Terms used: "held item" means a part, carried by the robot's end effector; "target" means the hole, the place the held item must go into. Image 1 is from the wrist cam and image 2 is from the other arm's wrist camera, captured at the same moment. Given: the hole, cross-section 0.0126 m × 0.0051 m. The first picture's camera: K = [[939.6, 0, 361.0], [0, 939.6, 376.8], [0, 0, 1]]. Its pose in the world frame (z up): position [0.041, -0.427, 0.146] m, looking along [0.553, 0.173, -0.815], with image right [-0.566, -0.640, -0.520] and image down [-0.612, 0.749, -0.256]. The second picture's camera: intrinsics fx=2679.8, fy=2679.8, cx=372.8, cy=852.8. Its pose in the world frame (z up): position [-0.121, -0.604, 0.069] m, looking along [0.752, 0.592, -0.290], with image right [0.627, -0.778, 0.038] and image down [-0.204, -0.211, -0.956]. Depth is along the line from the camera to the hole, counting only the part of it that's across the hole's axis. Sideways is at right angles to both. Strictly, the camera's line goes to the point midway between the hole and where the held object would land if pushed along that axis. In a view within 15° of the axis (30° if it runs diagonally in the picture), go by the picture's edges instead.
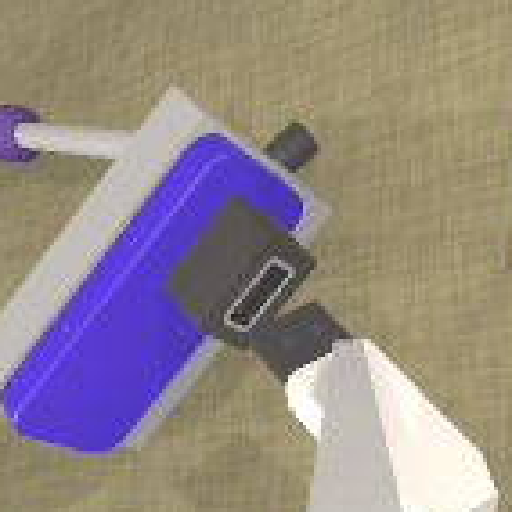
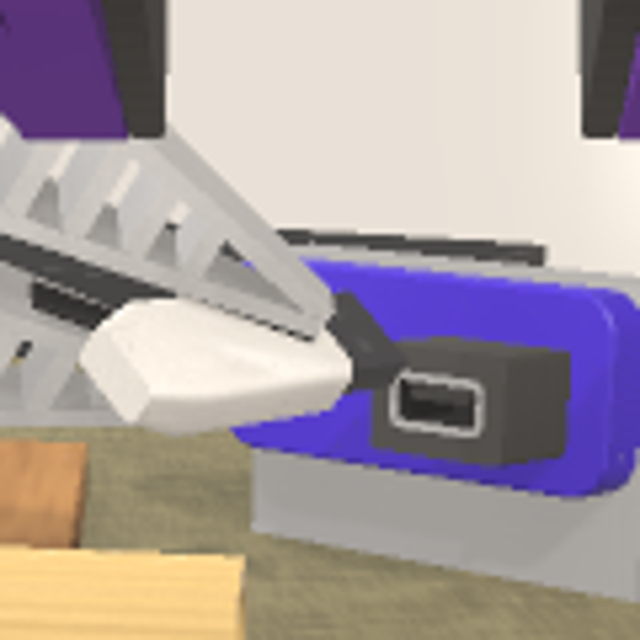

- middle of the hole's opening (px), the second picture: (436, 404)

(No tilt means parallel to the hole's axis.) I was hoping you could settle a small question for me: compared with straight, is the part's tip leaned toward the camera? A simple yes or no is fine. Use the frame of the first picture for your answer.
Yes

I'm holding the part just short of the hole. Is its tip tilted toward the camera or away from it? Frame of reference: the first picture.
Toward the camera.
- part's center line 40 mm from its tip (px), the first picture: (446, 500)
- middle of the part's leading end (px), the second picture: (371, 338)
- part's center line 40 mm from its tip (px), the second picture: (142, 371)
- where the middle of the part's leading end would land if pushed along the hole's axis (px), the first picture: (232, 266)
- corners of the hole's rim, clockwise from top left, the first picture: (272, 262), (290, 272), (245, 327), (227, 318)
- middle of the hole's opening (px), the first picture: (258, 295)
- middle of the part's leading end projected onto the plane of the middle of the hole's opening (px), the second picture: (453, 330)
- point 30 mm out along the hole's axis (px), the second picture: (280, 423)

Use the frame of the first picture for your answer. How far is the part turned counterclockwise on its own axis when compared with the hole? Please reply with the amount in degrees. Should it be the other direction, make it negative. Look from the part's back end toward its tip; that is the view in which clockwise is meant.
-39.6

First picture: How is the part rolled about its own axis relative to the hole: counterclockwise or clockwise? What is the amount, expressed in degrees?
clockwise, 39.6°
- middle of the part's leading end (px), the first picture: (284, 324)

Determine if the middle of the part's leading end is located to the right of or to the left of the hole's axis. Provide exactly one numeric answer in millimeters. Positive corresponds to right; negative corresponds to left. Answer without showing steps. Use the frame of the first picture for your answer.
-0.1

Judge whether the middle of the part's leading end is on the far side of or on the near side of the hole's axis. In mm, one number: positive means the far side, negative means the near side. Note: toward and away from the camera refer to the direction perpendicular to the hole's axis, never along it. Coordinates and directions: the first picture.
-9.6
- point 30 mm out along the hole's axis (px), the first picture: (356, 403)
